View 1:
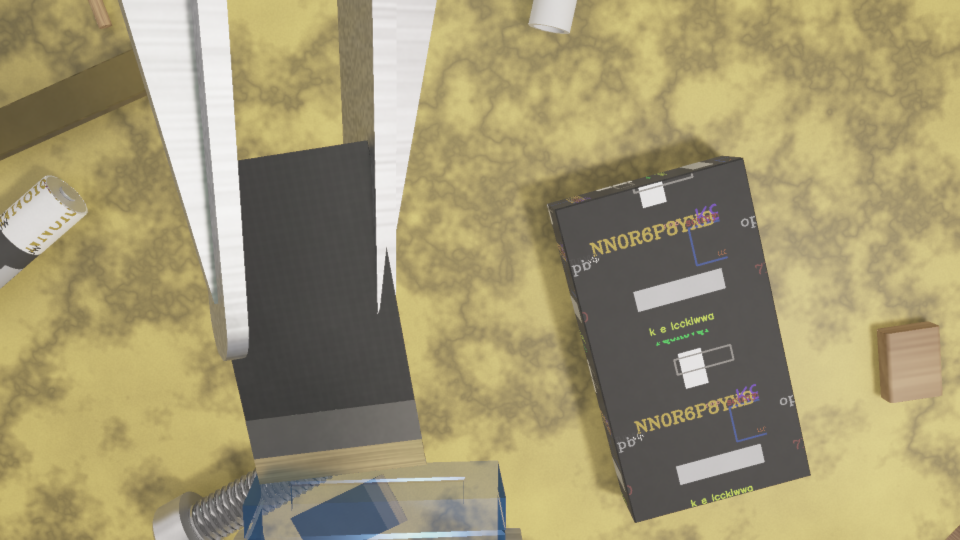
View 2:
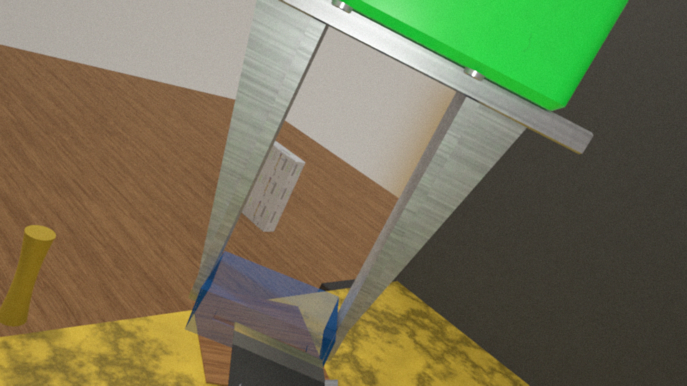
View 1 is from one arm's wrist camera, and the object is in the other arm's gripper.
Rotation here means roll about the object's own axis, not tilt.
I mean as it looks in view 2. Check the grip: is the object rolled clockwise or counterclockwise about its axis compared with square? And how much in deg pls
32 deg clockwise

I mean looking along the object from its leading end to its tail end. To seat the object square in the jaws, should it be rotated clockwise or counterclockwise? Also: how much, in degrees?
32 deg clockwise

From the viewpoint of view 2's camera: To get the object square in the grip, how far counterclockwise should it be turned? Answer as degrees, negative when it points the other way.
32

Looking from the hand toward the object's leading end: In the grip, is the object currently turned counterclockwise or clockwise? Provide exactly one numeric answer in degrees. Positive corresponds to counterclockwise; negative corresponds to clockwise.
-32
